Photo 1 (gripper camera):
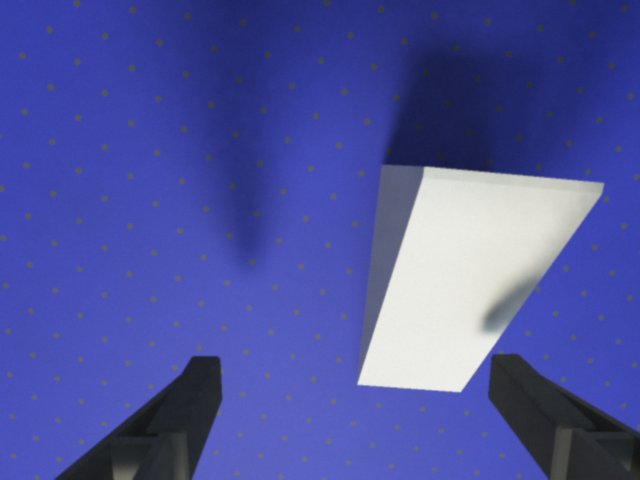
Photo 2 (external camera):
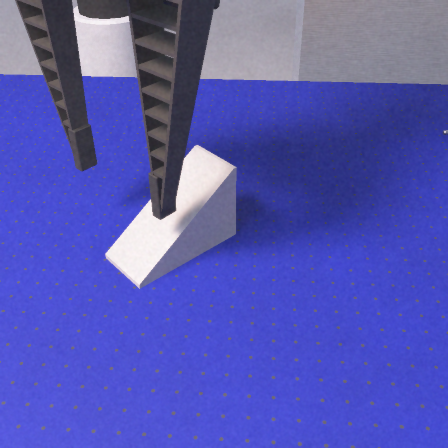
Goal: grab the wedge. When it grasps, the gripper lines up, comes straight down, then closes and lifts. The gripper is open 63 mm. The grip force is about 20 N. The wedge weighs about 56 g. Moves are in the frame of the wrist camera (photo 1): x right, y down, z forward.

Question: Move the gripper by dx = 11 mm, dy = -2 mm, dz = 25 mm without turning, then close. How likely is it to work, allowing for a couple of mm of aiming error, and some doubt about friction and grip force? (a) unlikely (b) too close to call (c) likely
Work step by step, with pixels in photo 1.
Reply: Open fingertips: (278, 341) and (489, 340)
Their height above the table: 11 mm
Way in: clear.
The fingers overlap it by 9 mm from their tips.
Width at the pads: 36 mm
Once gripped, the pads press on it about 20° from head-on.
Weight: about 56 g
Center of mass: (442, 263), 25 mm horizontally from the middle of where it's gripped
The pads can hold that.
Answer: c

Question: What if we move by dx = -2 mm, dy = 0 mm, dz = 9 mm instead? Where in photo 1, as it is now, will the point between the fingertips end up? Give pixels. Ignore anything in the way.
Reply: (343, 365)

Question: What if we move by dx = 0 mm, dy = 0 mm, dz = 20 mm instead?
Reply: (349, 353)

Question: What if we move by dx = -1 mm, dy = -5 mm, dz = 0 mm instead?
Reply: (351, 356)

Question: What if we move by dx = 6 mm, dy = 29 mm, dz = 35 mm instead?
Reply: (366, 431)
